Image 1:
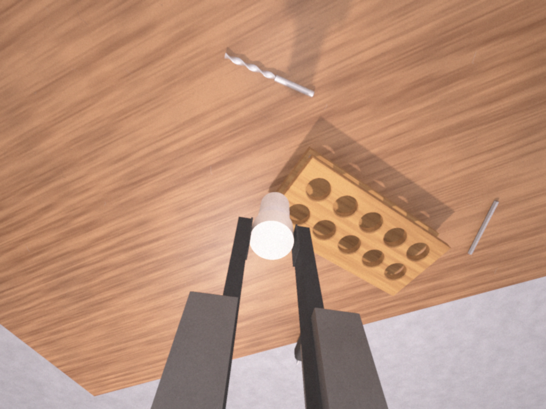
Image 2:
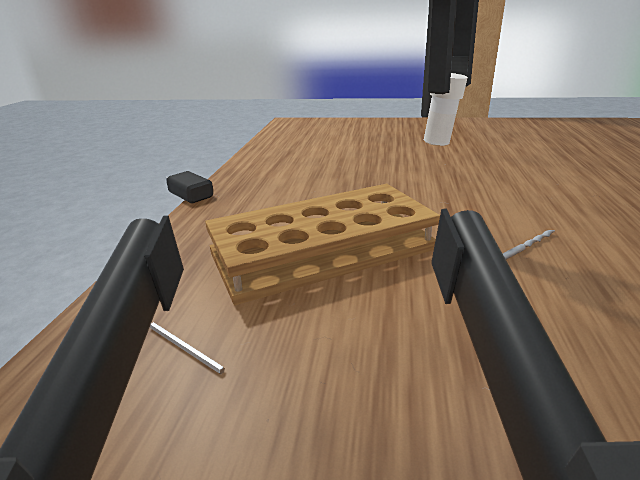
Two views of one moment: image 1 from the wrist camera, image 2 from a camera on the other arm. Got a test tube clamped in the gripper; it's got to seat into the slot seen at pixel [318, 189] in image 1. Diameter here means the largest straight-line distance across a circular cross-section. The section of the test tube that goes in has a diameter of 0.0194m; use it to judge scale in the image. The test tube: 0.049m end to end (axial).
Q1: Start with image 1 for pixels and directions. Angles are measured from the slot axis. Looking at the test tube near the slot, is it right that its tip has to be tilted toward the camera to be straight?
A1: Yes

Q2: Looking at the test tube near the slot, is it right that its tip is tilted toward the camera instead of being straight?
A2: No

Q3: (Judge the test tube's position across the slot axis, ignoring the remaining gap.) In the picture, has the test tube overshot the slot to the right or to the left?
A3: It has overshot to the left.

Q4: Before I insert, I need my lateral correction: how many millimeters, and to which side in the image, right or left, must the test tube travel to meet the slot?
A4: 33.9 mm, right

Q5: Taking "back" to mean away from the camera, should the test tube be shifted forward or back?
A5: back
